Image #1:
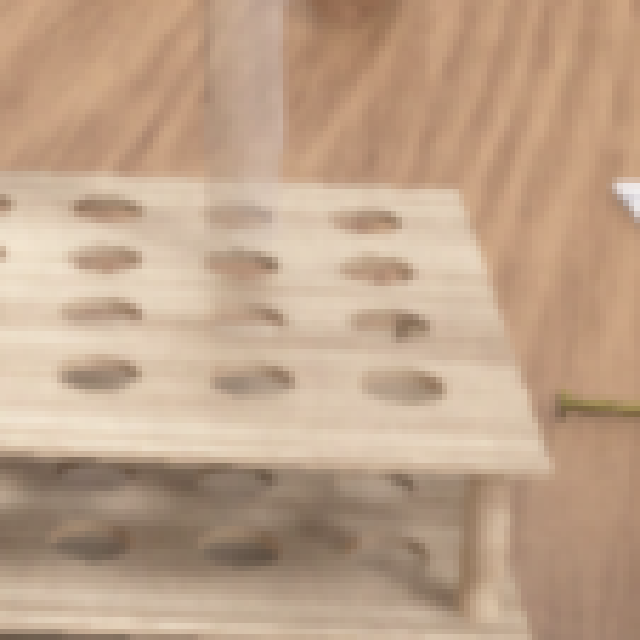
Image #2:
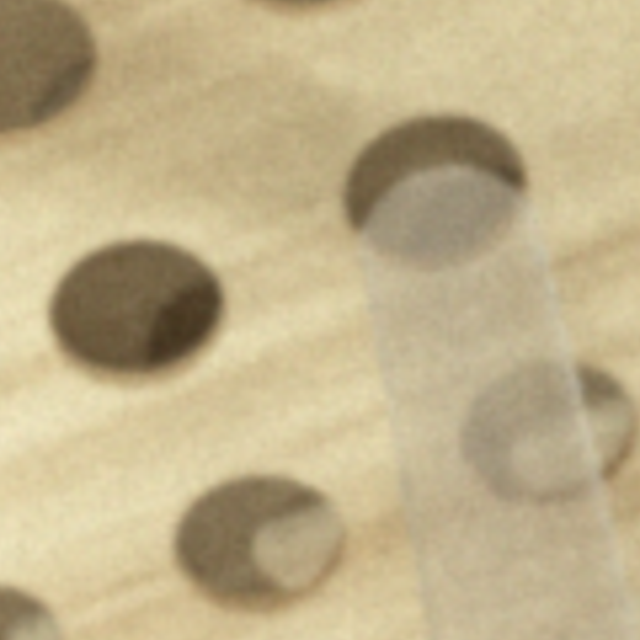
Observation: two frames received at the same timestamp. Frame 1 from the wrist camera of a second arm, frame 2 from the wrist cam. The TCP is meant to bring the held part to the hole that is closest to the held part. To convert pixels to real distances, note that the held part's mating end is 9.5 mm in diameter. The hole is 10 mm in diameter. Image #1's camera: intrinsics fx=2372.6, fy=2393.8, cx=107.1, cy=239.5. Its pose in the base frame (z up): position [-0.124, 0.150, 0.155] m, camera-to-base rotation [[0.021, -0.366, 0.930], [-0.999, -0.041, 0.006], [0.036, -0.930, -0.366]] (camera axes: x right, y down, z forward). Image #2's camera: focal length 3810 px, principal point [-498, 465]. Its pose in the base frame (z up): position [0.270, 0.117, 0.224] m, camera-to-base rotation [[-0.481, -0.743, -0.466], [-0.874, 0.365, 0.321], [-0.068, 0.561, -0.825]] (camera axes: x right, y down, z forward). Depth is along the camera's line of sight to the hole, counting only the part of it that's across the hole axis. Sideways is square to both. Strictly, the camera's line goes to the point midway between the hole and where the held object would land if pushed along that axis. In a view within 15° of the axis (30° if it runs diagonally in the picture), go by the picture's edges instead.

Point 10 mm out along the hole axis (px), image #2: [460, 289]
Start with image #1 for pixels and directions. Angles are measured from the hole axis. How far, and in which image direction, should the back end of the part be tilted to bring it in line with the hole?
3° to the right
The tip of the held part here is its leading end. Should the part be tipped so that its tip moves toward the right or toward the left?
Its tip should move toward the left.
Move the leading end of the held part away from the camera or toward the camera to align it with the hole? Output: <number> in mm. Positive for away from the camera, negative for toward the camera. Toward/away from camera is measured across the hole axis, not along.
-0.1
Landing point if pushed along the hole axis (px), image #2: [436, 191]
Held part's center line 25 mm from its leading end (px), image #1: [245, 51]
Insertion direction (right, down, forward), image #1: [-0.04, 0.93, 0.37]
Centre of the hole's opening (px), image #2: [435, 193]
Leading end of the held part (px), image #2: [446, 231]
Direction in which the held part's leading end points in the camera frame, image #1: [0.02, 0.88, 0.47]
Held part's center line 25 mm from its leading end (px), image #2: [512, 546]
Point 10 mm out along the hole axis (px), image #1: [245, 190]
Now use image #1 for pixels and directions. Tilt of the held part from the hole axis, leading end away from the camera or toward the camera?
Away
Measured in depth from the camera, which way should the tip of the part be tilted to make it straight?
Toward the camera
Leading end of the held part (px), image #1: [243, 232]
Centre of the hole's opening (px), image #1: [240, 264]
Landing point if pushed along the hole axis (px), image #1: [241, 263]
